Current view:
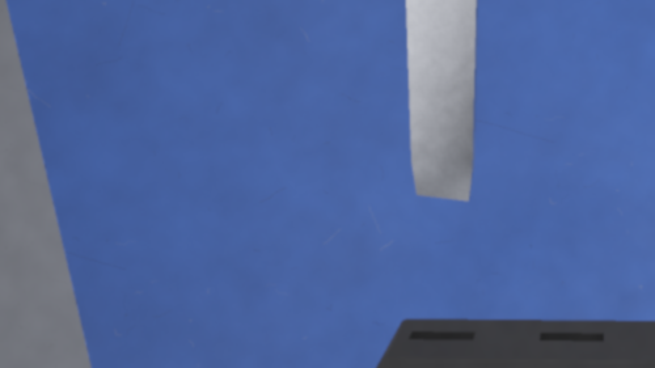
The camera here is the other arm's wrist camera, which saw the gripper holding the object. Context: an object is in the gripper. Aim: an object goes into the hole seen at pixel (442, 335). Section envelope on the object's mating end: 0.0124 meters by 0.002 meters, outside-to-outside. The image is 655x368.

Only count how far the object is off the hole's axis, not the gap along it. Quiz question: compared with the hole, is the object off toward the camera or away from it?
Away from it

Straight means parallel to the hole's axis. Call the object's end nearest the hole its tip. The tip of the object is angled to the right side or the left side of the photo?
It is angled to the left side.

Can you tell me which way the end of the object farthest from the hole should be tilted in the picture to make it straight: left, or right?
Left

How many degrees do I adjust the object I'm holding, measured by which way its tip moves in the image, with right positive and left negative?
4°

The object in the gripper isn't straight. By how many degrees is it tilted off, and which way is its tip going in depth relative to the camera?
9°, tip away from the camera

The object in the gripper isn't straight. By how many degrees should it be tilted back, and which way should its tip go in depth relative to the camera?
9°, tip toward the camera

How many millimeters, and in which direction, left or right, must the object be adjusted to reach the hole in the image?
2.6 mm, left
